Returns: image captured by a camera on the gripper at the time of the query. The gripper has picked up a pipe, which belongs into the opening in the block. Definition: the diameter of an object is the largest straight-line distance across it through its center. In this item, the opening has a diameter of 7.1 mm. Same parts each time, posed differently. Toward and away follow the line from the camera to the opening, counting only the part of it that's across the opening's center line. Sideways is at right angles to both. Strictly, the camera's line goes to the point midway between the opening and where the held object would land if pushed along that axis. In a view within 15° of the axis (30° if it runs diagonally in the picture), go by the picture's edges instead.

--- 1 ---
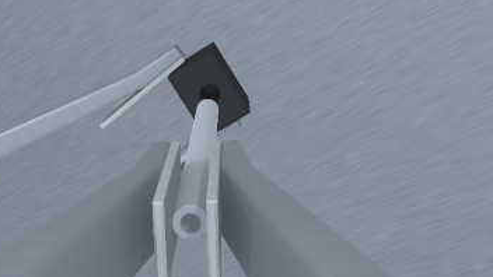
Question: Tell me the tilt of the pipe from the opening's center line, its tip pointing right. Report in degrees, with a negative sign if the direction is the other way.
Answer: 0
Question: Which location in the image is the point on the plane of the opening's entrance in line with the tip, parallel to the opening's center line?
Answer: (209, 94)
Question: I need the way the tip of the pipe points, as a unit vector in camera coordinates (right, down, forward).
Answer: [0.00, -0.23, 0.97]

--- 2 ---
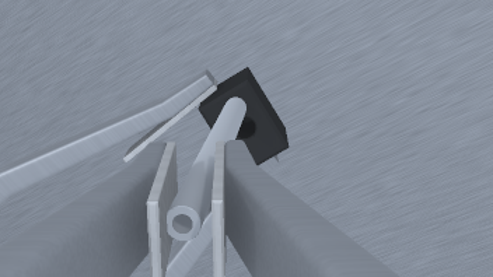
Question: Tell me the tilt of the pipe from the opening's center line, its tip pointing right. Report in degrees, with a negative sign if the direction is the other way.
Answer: 4
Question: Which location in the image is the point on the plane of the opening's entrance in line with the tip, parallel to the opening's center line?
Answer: (235, 107)
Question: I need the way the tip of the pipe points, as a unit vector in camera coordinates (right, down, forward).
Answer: [0.11, -0.24, 0.97]

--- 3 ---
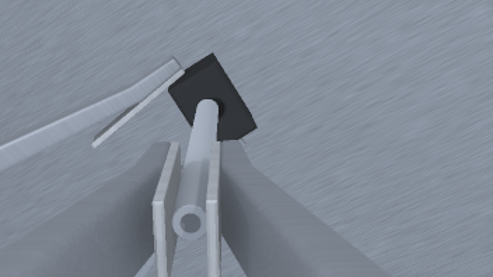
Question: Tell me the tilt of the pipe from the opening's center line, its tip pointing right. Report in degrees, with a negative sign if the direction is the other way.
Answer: 3
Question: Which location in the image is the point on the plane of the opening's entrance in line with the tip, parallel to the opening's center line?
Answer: (207, 106)
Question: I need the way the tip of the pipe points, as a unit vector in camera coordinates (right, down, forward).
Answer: [0.00, -0.23, 0.97]

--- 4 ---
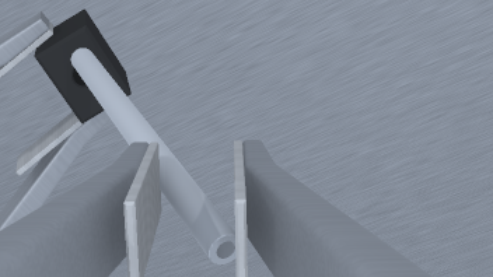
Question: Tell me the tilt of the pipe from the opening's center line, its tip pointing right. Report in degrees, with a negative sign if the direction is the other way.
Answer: -14
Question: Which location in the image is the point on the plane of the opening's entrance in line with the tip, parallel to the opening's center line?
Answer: (82, 55)
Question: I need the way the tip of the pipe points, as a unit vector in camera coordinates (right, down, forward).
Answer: [-0.42, -0.43, 0.80]

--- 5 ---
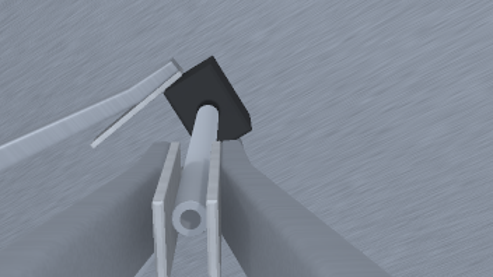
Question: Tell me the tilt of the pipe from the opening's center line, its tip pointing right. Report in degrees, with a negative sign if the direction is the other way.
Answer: 0
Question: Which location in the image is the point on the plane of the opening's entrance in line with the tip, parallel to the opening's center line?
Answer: (208, 111)
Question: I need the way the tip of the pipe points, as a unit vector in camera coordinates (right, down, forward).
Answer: [0.01, -0.20, 0.98]

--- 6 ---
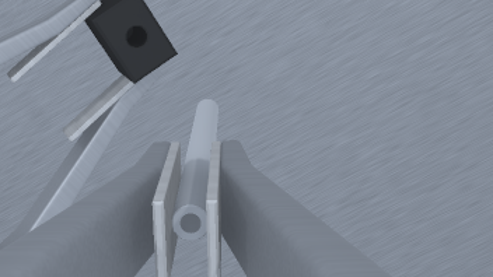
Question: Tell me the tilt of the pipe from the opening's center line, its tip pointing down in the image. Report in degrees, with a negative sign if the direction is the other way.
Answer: -10
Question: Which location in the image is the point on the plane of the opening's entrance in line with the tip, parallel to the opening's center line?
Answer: (184, 94)
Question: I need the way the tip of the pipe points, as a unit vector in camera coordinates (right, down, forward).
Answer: [0.00, -0.23, 0.97]

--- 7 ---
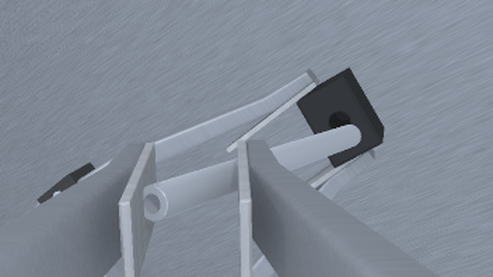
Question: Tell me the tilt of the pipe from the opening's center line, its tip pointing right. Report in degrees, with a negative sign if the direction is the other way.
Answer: 17
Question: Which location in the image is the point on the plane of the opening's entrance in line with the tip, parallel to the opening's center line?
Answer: (354, 123)
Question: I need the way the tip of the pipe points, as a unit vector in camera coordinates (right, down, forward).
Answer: [0.50, -0.12, 0.86]

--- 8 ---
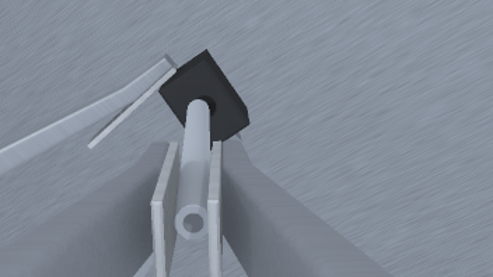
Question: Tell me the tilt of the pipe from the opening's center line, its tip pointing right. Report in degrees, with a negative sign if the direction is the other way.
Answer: -1
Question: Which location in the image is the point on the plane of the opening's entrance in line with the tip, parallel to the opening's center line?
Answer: (198, 107)
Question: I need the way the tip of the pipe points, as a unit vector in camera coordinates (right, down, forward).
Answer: [-0.03, -0.23, 0.97]
